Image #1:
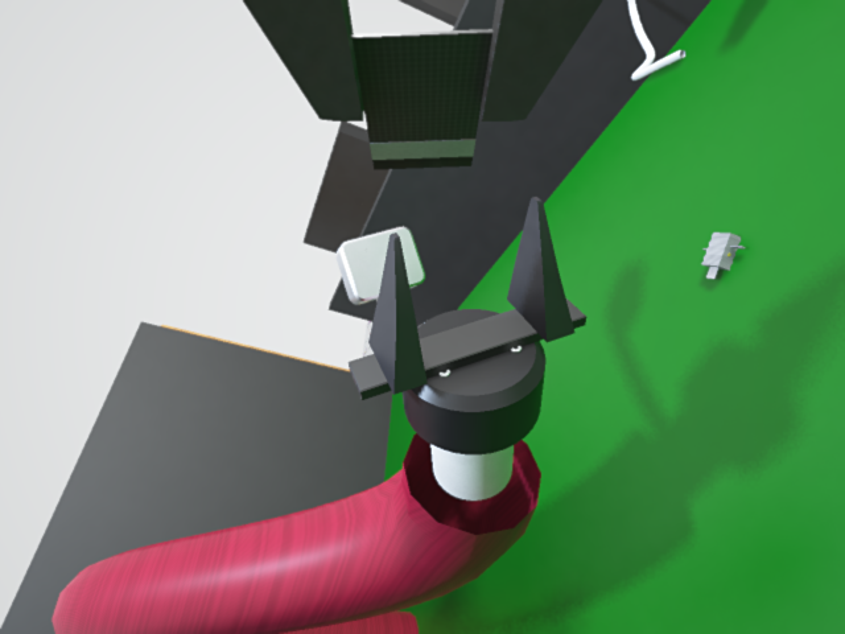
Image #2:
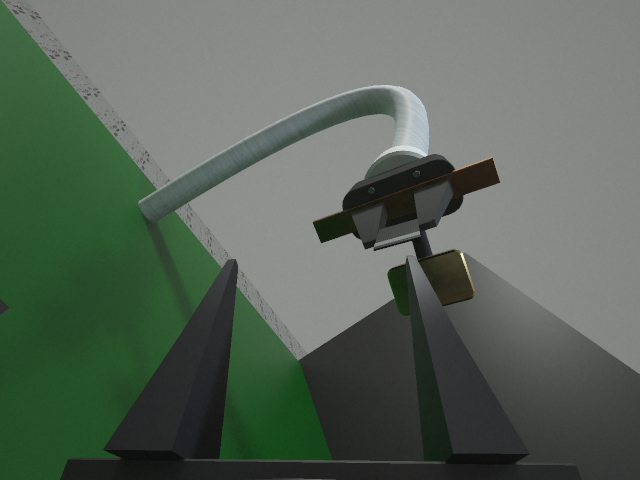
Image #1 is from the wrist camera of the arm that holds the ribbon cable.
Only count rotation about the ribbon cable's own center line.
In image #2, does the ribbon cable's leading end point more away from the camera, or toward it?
toward
